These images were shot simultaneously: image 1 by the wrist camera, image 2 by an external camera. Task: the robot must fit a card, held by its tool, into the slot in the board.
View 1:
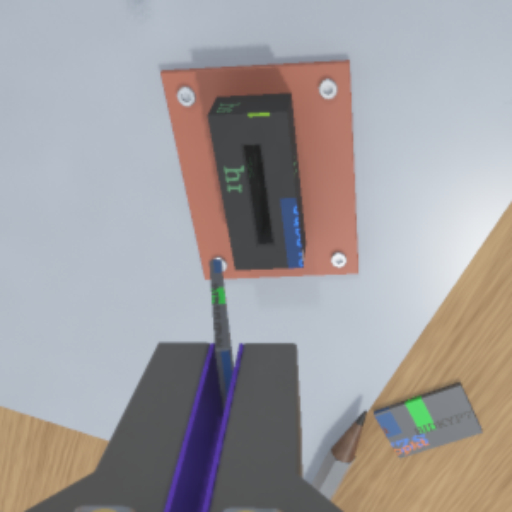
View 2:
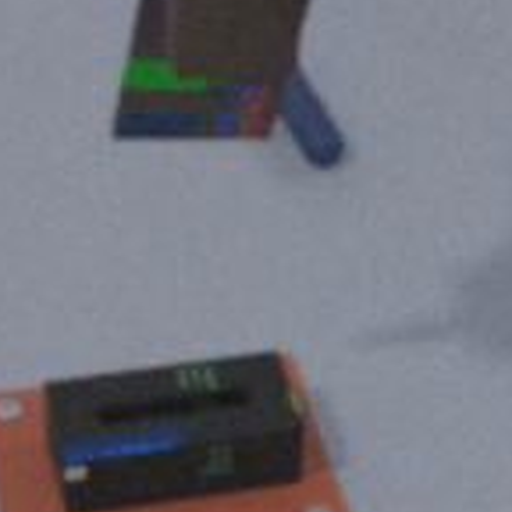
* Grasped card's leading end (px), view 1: [222, 320]
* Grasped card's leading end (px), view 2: [190, 135]
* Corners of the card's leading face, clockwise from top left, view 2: [110, 129], [267, 129], [269, 140], [112, 140]
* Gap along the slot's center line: 57 mm
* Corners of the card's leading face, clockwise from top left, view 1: [209, 259], [221, 258], [235, 374], [224, 375]
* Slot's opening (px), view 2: [174, 404]
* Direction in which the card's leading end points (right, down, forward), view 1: [-0.18, -0.57, 0.80]
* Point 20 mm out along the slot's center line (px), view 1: [249, 235]
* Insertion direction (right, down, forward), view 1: [0.02, -0.66, 0.75]
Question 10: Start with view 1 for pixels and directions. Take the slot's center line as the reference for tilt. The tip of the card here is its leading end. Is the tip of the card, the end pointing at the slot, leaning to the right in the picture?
No
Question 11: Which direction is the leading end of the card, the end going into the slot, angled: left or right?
left
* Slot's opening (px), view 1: [258, 197]
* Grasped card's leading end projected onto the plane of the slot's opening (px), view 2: [184, 401]
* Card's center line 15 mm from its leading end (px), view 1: [226, 361]
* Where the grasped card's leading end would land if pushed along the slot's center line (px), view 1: [256, 190]
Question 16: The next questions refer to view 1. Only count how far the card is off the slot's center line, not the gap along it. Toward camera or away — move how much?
2 mm away from the camera.
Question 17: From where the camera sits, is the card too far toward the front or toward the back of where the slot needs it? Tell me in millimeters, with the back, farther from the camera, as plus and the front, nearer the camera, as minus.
-2 mm
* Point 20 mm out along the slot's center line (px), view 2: [176, 316]
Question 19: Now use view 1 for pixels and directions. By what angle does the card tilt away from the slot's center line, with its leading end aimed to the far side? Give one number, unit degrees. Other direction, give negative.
+10
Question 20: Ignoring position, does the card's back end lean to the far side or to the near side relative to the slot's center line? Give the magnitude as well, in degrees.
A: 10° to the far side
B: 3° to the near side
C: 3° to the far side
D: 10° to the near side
D
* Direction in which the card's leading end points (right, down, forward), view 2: [-0.24, 0.45, 0.86]
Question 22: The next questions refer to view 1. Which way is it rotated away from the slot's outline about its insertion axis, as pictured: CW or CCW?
CW
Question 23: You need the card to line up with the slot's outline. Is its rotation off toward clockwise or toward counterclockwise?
It's off toward clockwise.
